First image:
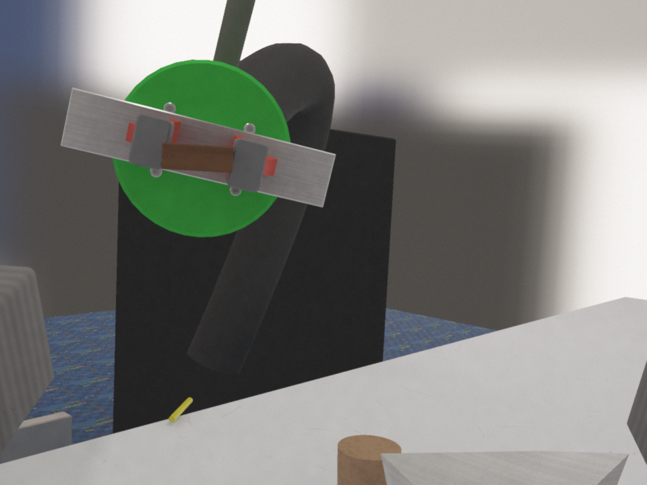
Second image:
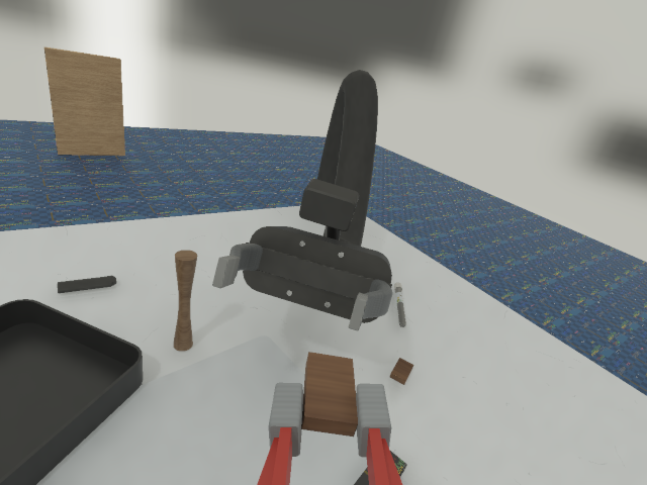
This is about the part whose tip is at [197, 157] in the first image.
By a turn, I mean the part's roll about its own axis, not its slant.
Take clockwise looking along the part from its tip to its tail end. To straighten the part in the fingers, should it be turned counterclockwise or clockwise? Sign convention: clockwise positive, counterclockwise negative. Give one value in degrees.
+10

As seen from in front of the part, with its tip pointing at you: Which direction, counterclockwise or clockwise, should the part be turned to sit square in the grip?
Clockwise

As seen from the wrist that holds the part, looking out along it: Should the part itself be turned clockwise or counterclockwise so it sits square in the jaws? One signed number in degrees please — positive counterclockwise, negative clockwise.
+10

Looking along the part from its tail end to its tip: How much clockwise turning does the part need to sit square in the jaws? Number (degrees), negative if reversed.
-10
